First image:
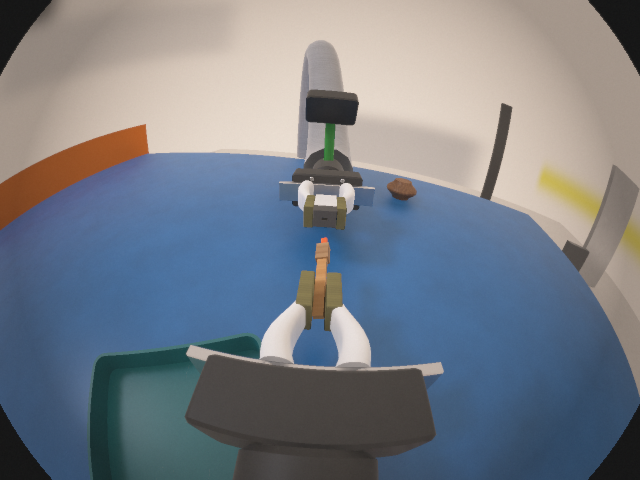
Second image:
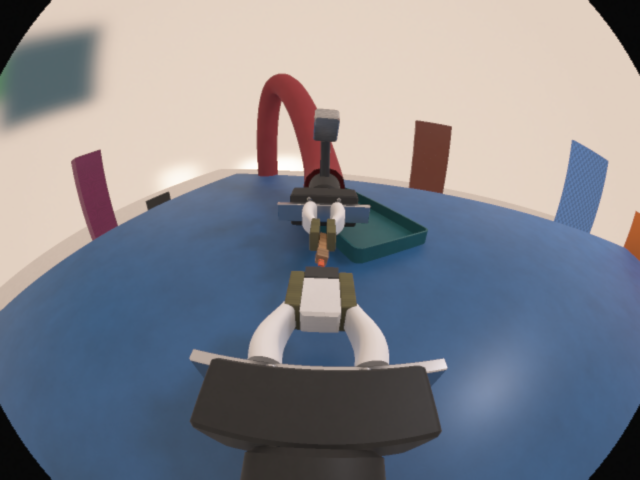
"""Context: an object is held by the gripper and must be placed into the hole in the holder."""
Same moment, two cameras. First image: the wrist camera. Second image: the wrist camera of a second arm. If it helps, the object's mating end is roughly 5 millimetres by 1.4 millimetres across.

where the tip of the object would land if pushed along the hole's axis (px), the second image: [320, 284]
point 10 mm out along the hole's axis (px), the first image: [324, 224]
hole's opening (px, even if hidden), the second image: [321, 276]
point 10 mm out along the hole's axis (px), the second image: [322, 267]

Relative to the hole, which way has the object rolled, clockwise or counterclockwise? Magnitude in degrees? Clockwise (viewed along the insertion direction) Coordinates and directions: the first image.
Hard to tell from this view: probably between 5° clockwise and 33° counterclockwise. I'd look again from closer, or from another side.
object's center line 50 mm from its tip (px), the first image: [320, 291]
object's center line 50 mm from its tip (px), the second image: [322, 241]

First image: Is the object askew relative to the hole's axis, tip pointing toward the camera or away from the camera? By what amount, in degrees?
toward, 9°

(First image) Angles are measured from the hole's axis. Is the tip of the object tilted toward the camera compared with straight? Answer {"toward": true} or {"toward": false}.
{"toward": true}
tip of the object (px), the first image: [324, 238]
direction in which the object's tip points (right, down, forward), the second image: [-0.03, 0.35, -0.94]

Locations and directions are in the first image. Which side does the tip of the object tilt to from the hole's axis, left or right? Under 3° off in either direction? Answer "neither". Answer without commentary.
neither

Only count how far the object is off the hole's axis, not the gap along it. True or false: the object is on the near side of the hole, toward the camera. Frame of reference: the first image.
False
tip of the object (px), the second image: [321, 265]
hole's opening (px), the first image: [324, 219]

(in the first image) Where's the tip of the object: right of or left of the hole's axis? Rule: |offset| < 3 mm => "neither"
neither
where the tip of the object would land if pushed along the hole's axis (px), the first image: [324, 225]
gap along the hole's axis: 20.5 mm
